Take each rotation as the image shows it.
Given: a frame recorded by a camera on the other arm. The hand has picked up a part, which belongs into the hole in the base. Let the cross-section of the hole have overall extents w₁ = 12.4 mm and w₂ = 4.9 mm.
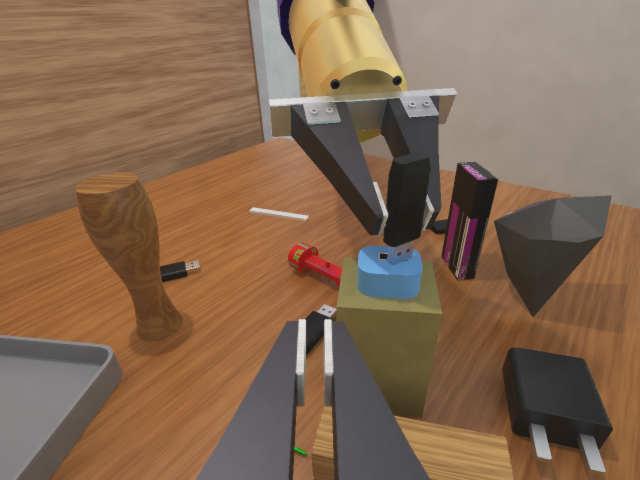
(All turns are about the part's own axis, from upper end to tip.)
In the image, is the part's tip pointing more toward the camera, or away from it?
Away
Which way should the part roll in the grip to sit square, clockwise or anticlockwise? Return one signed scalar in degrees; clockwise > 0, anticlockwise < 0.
19
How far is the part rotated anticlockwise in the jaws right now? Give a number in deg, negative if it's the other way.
19
